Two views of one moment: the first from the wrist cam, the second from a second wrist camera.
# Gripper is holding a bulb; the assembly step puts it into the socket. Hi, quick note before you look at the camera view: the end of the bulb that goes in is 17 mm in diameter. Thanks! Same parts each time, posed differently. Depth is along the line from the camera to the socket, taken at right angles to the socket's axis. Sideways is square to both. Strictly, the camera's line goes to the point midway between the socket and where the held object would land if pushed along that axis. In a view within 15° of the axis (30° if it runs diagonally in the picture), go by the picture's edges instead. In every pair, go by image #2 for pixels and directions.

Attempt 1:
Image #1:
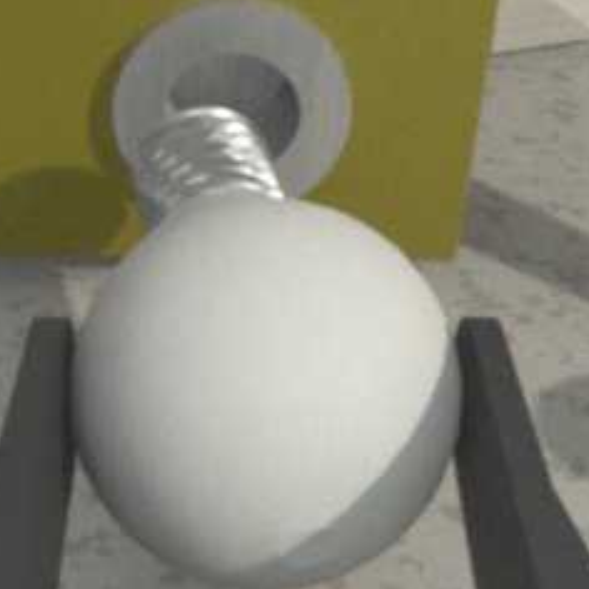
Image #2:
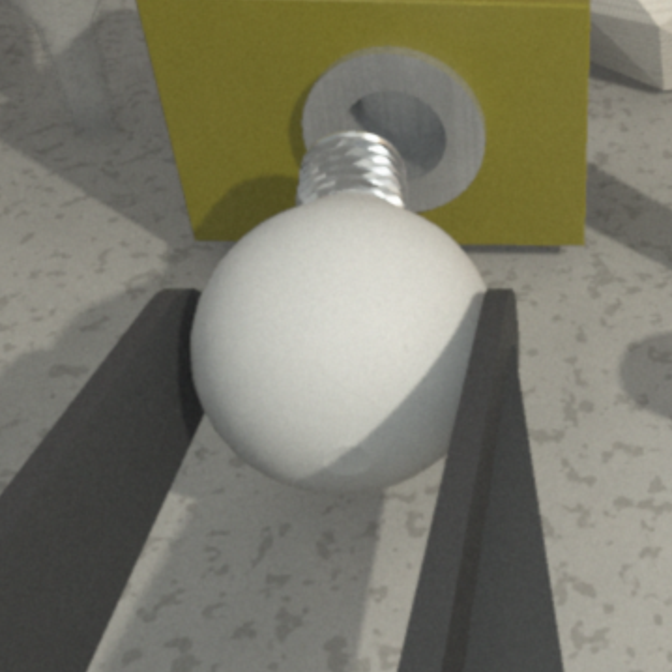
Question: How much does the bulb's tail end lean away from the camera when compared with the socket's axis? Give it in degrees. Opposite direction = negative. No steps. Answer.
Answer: 3

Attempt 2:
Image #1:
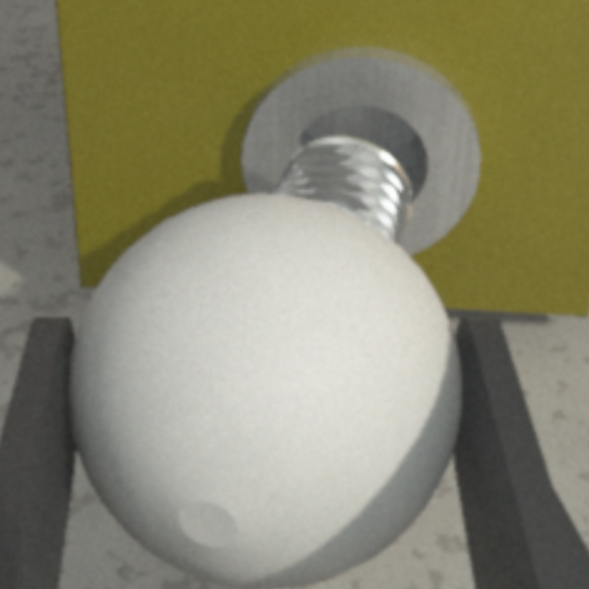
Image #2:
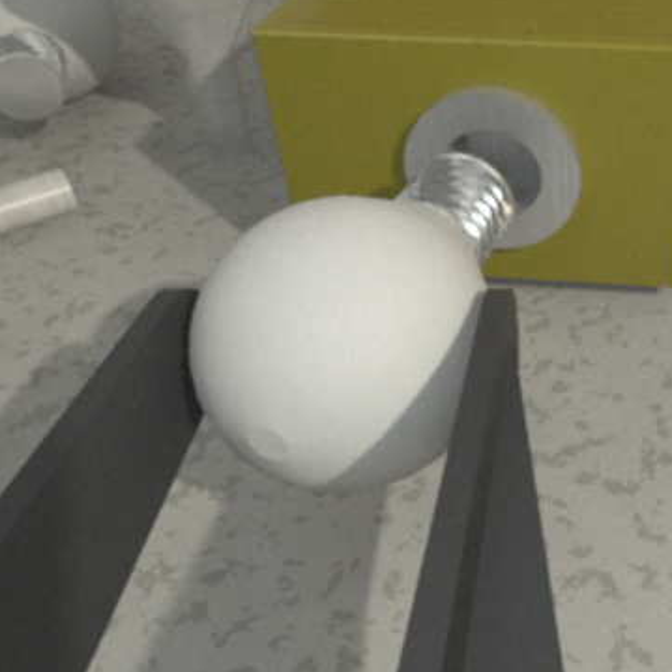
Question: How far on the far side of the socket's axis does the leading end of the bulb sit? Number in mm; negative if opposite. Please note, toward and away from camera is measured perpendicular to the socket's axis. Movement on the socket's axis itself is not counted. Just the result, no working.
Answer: -1.5

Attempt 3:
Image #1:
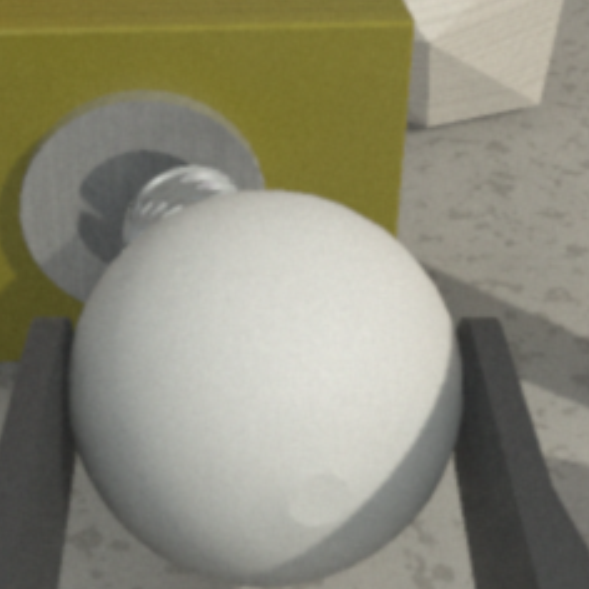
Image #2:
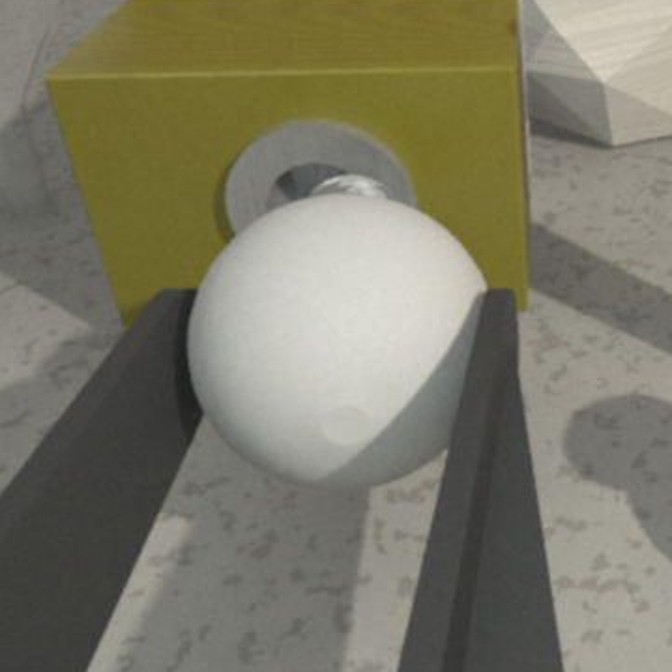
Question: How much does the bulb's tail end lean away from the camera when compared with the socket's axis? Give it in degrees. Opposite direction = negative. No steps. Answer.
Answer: -8

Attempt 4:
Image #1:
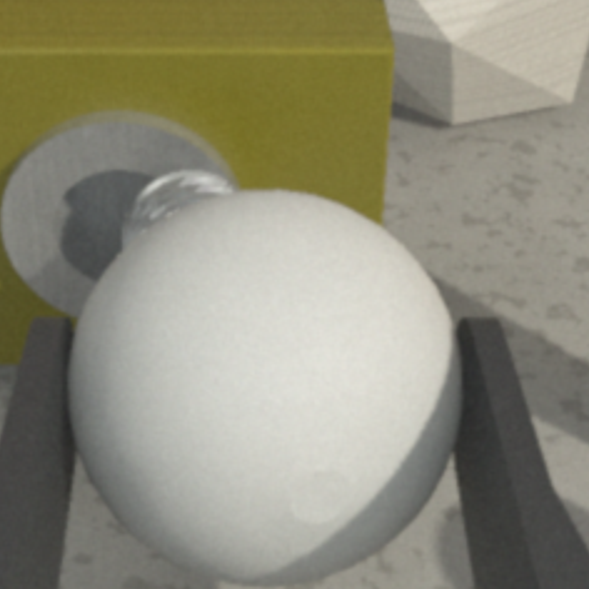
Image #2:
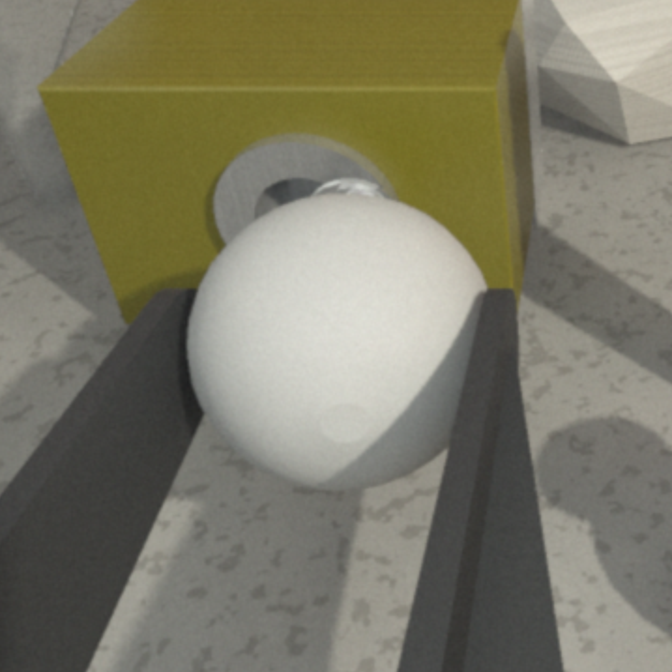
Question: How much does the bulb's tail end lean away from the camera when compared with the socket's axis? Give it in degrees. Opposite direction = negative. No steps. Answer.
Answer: -14
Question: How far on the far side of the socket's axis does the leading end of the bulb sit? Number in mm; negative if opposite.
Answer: -5.3

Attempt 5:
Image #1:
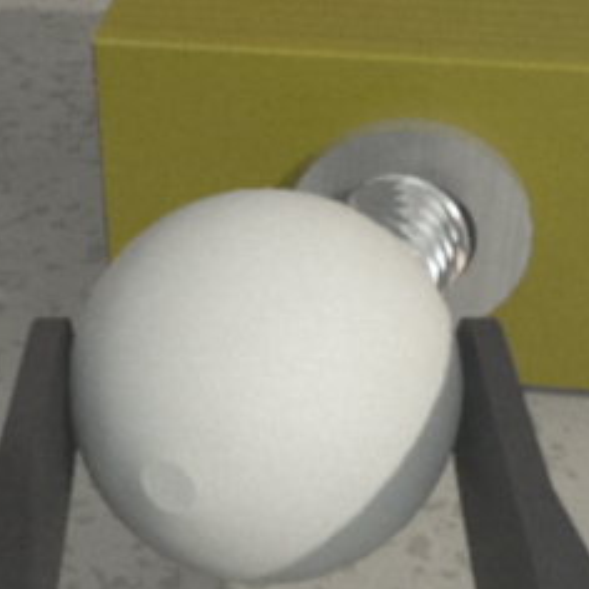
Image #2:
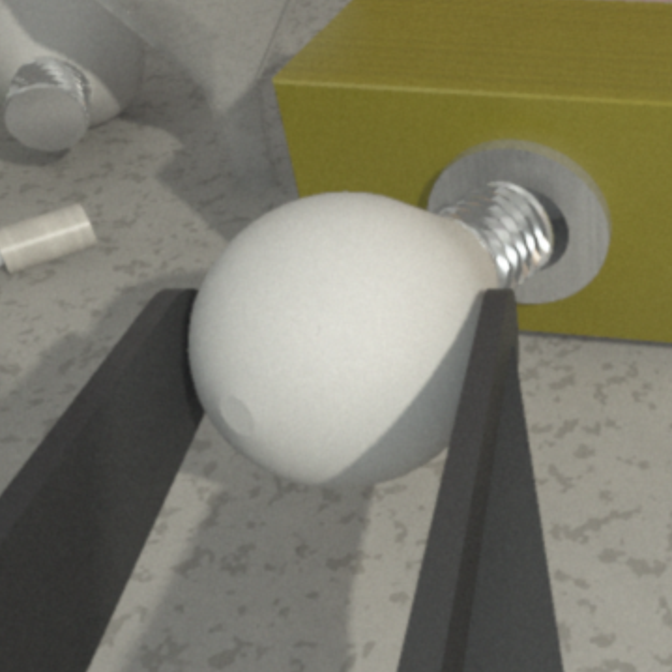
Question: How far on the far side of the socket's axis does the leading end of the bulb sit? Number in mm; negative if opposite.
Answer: -2.2

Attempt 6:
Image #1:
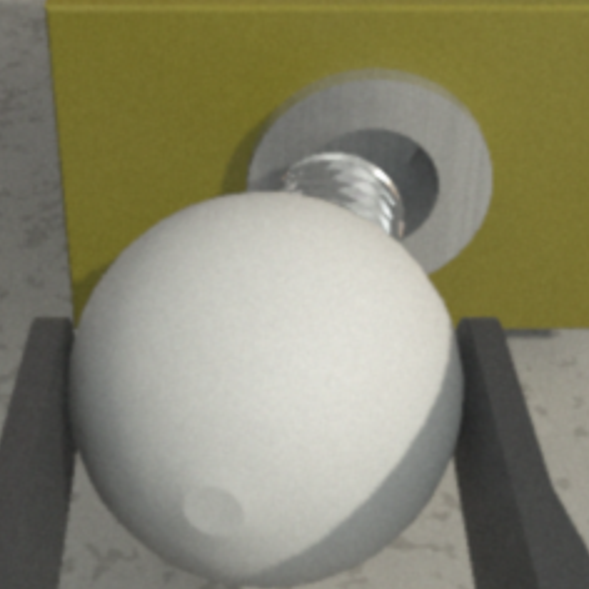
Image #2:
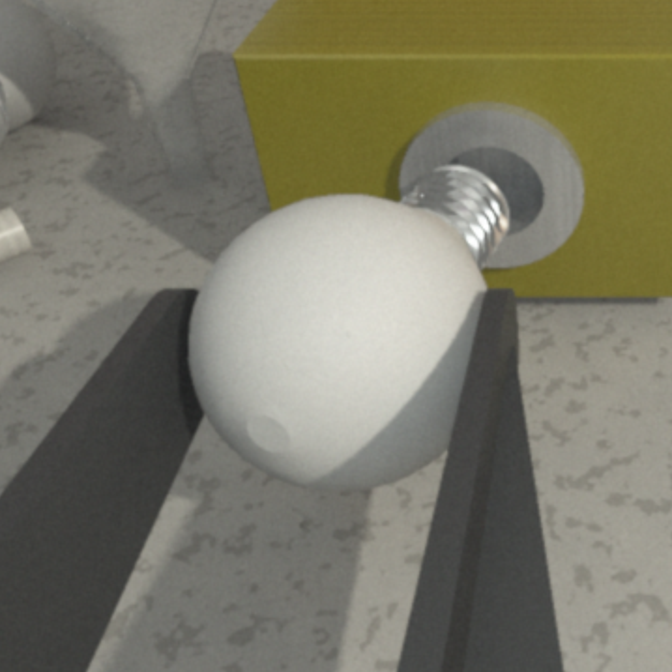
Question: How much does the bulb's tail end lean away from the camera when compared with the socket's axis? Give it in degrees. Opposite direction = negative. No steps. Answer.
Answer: 0
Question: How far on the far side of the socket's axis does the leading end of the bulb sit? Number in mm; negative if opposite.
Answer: 1.6
